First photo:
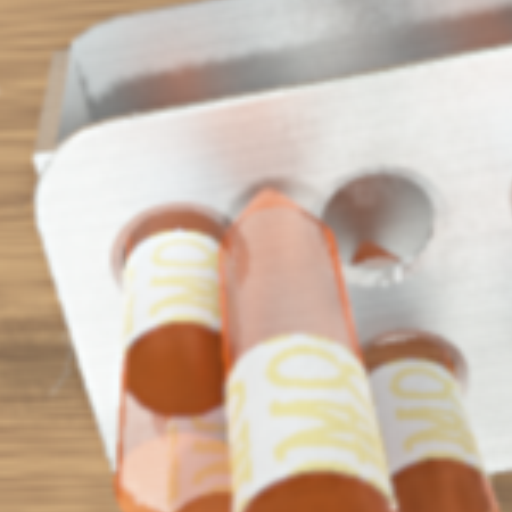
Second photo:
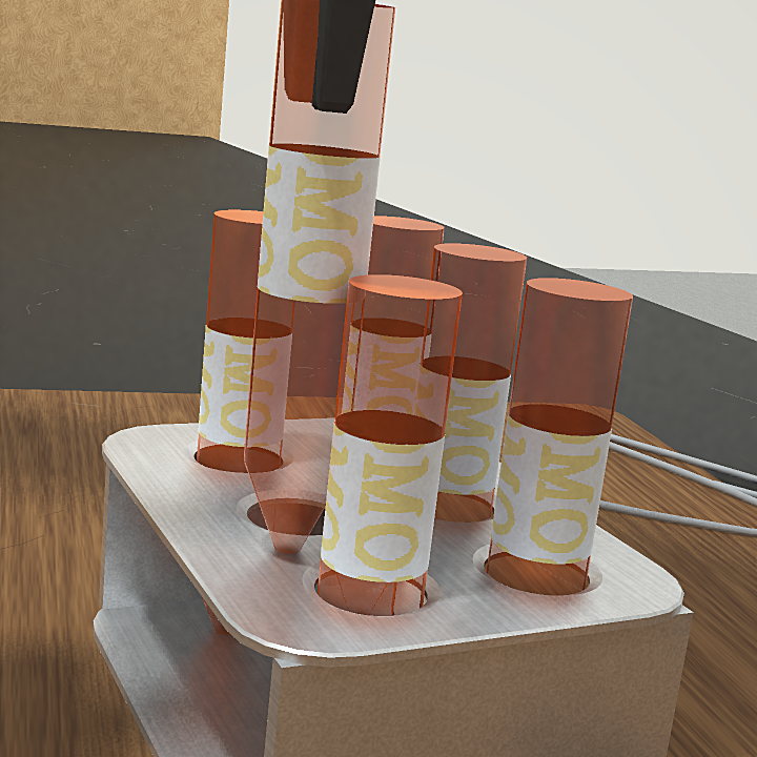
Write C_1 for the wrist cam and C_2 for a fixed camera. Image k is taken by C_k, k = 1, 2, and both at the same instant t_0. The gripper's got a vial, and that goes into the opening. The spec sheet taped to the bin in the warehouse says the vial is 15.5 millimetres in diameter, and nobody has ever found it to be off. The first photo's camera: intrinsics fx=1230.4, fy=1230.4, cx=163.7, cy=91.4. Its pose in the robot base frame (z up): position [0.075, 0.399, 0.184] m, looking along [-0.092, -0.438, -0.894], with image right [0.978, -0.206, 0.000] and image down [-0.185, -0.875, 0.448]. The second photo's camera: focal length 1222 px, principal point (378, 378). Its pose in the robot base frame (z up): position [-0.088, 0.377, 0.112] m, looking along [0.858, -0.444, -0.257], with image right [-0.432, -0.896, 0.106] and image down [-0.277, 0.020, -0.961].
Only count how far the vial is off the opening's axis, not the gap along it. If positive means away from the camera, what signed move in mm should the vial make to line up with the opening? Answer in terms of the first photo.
+7.9 mm

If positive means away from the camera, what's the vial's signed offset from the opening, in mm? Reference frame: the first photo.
-7.9 mm

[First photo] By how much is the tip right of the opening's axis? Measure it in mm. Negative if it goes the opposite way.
-14.1

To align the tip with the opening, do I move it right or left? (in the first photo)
Right
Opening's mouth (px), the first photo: (378, 226)
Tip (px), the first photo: (269, 200)
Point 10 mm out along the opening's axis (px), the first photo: (390, 267)
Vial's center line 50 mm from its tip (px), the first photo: (306, 456)
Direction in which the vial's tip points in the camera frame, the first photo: [0.00, -0.45, 0.89]
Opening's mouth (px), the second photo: (297, 511)
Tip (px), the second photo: (287, 548)
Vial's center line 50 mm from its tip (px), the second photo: (318, 221)
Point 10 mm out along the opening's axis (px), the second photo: (302, 454)
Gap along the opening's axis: 0.1 mm
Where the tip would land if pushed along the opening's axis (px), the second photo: (287, 549)
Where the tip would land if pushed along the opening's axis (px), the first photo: (269, 200)

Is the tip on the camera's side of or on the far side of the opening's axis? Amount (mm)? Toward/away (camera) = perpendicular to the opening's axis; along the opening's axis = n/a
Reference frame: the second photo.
Camera's side, 16.1 mm

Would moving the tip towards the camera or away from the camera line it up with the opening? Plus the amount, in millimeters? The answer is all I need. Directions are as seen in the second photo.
Away, 16.1 mm
